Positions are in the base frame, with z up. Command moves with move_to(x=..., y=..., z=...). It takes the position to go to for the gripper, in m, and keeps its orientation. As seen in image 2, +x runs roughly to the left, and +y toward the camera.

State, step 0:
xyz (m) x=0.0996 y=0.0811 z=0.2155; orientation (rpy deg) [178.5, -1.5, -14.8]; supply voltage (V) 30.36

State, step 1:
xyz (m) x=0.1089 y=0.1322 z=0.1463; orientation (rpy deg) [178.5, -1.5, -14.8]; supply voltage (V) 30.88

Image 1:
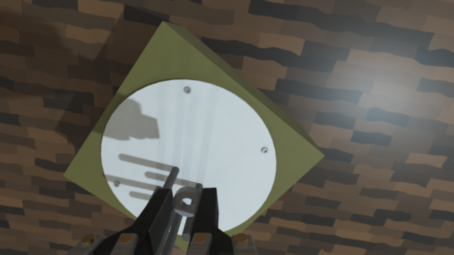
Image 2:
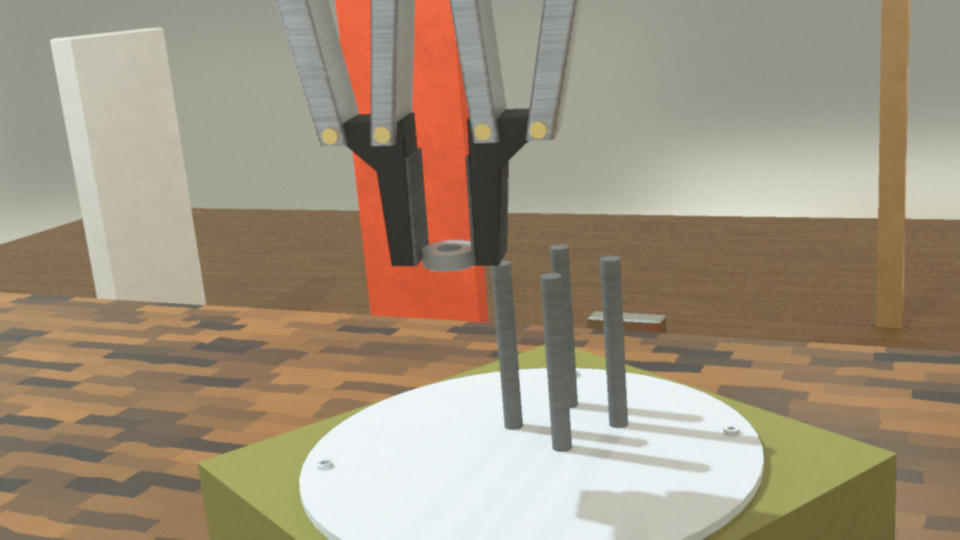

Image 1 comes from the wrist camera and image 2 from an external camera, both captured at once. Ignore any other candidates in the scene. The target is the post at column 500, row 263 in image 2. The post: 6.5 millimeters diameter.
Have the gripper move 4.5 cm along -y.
move_to(x=0.1089, y=0.0872, z=0.1463)
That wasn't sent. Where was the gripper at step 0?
x=0.0996 y=0.0811 z=0.2155
